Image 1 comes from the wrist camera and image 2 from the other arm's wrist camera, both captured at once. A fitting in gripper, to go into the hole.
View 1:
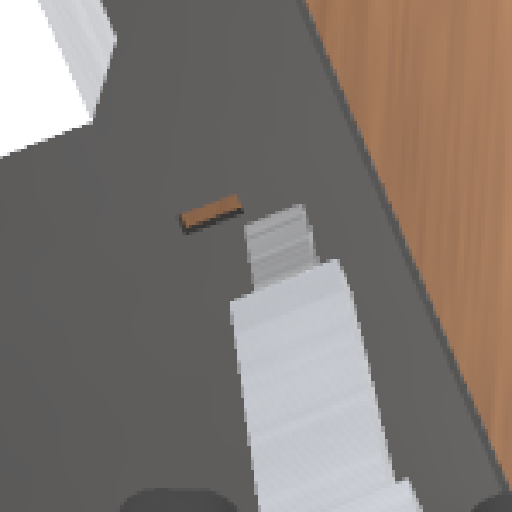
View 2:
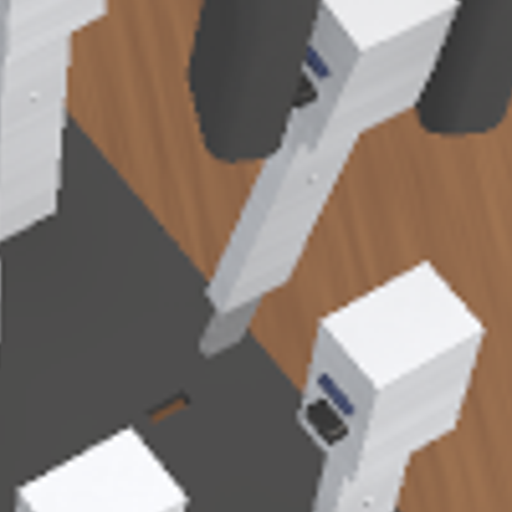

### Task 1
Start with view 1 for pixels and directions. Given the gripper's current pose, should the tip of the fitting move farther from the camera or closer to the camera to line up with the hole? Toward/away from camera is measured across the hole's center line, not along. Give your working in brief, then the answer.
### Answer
View 1: tip at (276, 221), hole at (210, 214)
View 2: tip at (219, 344), hole at (168, 406)
Let g be the gap along the axis, d the offset away from view 1's camera, and s the offset to the right in view 1
s ≈ 4.5 mm
In view 1 it looks -0.2 mm out along the axis: 0.36 g + 0.93 d - 0.03 s = -0.2
In view 2 it looks 6.3 mm out along the axis: 0.55 g - 0.81 d + 0.19 s = 6.3
Solving: g = 6.2 mm, d = -2.5 mm
So: Farther
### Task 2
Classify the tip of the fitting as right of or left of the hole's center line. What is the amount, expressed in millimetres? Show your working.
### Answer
Tip at (276, 221), hole at (210, 214)
Gap along the axis ≈ 6.3 mm
Pushed straight in, it lands at (279, 188)
Its miss has a component of 65.6 px right
Scale that way ≈ 14.63 px/mm
Offset = 65.6 / 14.63 = 4.5 mm
So: 4.5 mm right
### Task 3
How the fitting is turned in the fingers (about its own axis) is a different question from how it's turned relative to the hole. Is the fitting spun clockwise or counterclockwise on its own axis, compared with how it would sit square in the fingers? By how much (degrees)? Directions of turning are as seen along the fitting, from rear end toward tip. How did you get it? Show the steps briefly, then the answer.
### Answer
Across its tip, its midline runs from (247, 233) to (305, 210)
Square in the fingers, that would run from (245, 222) to (307, 221)
So it's rolled about 23° counterclockwise
So: 23° counterclockwise
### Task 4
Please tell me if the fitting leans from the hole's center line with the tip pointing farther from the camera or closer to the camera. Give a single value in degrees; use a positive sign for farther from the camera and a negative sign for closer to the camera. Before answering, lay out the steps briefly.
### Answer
Tip at (276, 221)
30 mm back along its center line: (321, 464)
If it were straight, that would be at (258, 416)
The difference has a component of 41.9 px farther from the camera
At about 16.57 px/mm, that's 41.9 / 16.57 = 2.5 mm
Its rear end leans asin(2.5 / 30) = 5° that way, so its tip points closer to the camera
So: -5
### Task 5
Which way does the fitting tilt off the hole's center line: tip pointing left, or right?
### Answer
Left
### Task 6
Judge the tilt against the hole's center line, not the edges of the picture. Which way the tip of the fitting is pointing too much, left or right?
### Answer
It points too much to the left.
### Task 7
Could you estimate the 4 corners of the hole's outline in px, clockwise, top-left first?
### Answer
(176, 216), (235, 193), (244, 213), (184, 235)
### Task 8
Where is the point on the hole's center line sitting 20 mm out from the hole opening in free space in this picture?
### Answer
(191, 331)
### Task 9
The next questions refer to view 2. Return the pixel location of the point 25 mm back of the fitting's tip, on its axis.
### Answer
(288, 198)
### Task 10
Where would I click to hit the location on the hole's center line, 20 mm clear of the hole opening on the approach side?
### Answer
(187, 282)
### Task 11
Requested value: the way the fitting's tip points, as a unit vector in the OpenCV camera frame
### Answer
[-0.16, 0.36, 0.92]
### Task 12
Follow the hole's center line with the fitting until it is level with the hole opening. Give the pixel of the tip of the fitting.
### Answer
(213, 381)
